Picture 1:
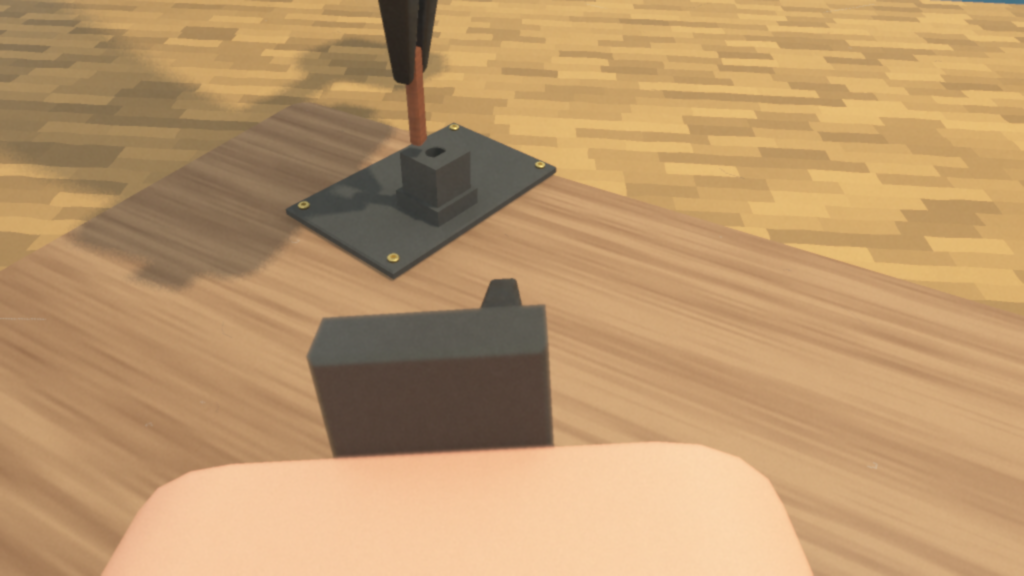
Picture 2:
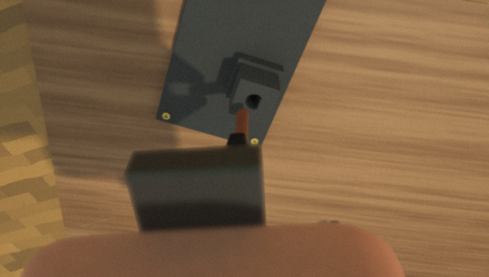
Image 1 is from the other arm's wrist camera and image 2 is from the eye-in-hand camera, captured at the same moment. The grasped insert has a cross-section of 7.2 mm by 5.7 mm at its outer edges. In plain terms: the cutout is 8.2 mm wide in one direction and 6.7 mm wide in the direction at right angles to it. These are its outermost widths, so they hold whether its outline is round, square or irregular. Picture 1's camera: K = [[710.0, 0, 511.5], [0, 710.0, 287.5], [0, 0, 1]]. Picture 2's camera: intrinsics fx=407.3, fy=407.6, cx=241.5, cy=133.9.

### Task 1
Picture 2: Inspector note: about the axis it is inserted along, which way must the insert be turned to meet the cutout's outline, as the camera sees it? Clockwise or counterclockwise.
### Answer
clockwise
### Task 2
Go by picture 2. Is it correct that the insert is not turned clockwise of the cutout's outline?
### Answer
Yes
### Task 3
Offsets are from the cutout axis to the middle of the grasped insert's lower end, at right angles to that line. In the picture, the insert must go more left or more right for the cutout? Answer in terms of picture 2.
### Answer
More right
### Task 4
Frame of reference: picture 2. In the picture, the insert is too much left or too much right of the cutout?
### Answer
Too much left
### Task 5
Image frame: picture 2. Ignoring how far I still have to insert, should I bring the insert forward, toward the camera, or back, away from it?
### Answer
I should bring it forward.
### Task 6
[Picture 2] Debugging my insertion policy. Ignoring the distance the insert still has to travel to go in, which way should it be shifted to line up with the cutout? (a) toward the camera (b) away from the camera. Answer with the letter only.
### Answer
a
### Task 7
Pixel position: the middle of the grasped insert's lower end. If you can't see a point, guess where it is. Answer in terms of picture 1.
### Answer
(419, 141)
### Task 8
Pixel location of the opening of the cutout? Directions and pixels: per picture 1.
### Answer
(435, 151)
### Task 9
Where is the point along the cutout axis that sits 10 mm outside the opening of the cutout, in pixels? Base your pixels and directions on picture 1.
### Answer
(434, 129)
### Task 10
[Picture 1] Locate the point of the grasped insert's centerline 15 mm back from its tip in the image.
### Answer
(416, 106)
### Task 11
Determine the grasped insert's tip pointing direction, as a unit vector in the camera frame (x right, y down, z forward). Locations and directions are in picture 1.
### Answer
[-0.02, 0.75, 0.66]
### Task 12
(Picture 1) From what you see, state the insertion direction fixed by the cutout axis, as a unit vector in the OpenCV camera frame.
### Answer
[-0.03, 0.76, 0.65]
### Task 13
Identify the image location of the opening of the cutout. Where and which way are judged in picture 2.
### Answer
(253, 102)
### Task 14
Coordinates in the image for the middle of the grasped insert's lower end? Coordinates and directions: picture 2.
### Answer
(243, 114)
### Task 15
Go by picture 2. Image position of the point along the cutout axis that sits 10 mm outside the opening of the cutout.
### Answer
(253, 112)
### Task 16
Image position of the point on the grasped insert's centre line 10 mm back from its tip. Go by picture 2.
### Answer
(243, 126)
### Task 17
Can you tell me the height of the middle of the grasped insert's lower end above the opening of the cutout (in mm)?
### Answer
5.6
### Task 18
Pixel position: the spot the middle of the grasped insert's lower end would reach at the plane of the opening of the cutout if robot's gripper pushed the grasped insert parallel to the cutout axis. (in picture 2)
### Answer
(244, 108)
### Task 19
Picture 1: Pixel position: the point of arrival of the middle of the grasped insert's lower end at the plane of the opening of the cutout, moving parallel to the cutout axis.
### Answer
(420, 153)
